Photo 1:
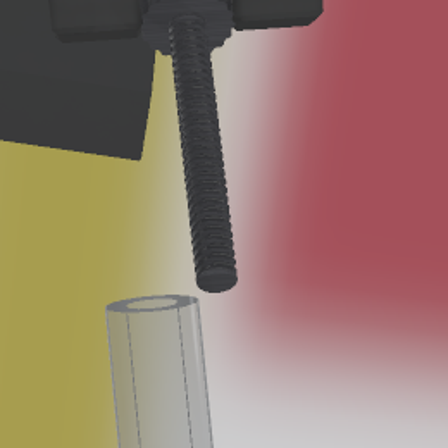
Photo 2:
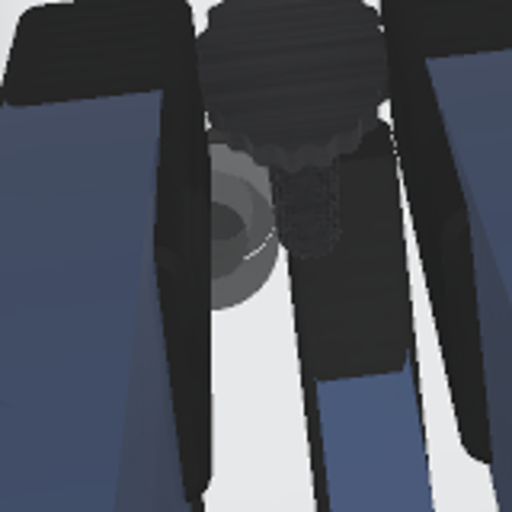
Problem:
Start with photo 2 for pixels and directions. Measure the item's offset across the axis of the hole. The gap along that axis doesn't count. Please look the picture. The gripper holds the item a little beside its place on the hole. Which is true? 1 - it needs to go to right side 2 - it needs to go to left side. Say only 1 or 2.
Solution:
2
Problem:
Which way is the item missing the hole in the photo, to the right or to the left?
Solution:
It's missing it to the right.
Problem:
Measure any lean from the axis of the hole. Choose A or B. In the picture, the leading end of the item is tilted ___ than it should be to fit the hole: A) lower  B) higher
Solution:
A
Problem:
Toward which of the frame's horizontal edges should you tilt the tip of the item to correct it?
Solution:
Toward the top edge
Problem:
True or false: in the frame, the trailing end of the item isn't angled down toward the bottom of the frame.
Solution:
True
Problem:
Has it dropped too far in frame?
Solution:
No
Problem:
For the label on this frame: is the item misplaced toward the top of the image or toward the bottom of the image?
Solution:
Top
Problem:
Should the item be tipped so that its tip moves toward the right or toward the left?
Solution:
Its tip should move toward the left.
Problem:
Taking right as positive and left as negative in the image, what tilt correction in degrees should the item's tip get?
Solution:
-2°
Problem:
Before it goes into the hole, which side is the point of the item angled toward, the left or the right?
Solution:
It's angled toward the right.
